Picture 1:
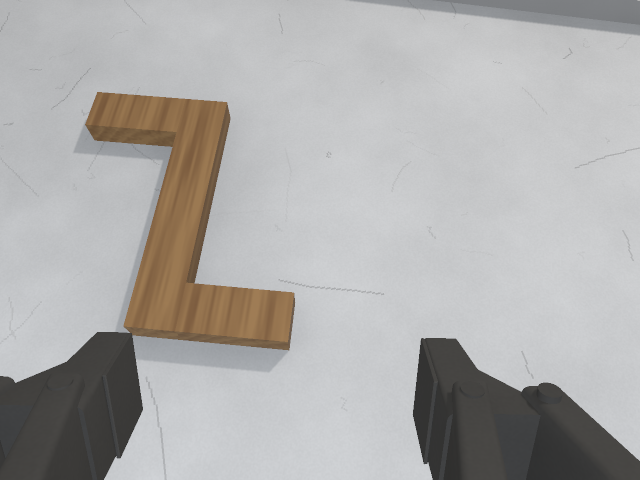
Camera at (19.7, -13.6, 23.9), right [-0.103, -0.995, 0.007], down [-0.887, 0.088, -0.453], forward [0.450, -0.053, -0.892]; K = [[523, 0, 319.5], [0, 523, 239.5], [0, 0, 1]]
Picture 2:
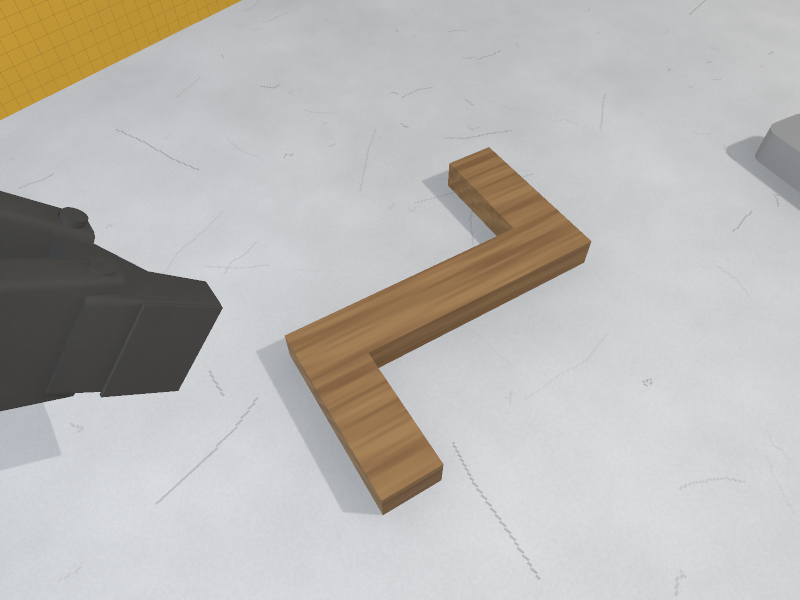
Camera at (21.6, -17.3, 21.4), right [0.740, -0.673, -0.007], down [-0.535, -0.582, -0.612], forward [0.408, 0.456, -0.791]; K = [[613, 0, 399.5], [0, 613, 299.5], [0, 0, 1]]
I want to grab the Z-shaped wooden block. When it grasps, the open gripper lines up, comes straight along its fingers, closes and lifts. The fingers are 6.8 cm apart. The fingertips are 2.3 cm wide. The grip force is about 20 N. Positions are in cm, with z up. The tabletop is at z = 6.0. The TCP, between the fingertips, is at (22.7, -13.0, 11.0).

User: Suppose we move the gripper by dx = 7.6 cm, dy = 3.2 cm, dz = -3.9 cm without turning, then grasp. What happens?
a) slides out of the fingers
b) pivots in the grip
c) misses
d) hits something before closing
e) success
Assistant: e

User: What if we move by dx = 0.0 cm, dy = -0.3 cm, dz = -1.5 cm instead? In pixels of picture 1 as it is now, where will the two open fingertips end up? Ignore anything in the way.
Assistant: (167, 383) and (419, 388)

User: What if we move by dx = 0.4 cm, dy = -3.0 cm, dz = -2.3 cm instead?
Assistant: (266, 367) and (501, 371)

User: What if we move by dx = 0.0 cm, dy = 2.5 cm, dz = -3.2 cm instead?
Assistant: (85, 406) and (315, 410)

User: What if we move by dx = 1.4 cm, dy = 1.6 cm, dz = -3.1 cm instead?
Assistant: (118, 356) and (338, 360)

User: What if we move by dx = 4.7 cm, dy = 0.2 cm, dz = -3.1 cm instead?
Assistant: (167, 254) and (368, 257)

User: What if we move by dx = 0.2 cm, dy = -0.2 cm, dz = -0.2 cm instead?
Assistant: (150, 366) and (423, 371)

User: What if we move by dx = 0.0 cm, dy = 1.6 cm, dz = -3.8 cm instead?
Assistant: (123, 405) and (344, 409)
